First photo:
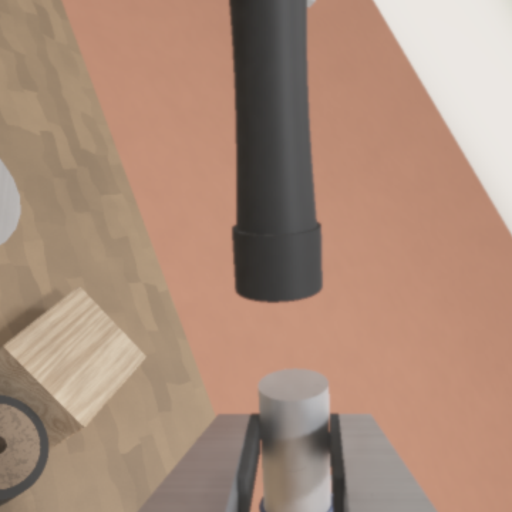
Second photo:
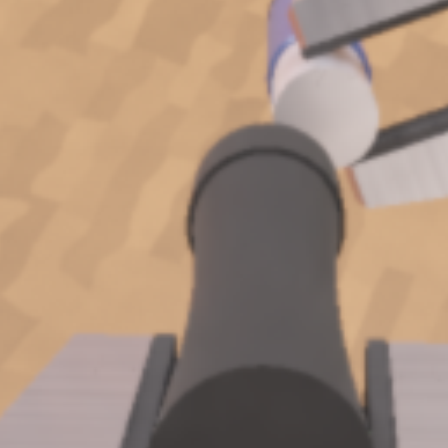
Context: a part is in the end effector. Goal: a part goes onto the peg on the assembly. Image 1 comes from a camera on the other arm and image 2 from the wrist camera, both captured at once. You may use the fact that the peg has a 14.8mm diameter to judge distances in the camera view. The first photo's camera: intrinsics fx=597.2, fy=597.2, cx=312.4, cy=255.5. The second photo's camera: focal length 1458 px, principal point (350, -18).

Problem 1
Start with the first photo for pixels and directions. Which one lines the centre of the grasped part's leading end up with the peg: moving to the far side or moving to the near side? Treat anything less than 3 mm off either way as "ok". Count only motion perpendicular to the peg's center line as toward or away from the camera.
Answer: near side

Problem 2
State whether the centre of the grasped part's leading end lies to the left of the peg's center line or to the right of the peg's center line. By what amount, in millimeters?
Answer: 2.3 mm left

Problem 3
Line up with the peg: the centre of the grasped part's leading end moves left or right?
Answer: right

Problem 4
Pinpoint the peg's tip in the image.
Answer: (293, 383)

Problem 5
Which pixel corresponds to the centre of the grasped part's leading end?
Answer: (279, 288)

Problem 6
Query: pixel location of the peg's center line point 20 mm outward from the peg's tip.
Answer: (290, 293)

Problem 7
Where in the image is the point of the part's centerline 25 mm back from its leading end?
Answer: (274, 174)

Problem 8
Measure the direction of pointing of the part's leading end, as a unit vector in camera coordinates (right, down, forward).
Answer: [0.02, 0.97, 0.25]

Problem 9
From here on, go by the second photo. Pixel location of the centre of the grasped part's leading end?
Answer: (266, 194)

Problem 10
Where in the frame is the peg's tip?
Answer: (325, 118)

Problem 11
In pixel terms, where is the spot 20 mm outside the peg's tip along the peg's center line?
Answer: (331, 151)

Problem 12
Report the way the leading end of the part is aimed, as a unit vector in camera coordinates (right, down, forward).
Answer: [-0.05, -0.12, 0.99]

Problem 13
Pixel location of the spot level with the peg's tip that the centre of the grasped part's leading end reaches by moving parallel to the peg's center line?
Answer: (267, 161)

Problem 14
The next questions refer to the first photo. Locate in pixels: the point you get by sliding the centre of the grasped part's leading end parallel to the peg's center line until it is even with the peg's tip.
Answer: (282, 364)
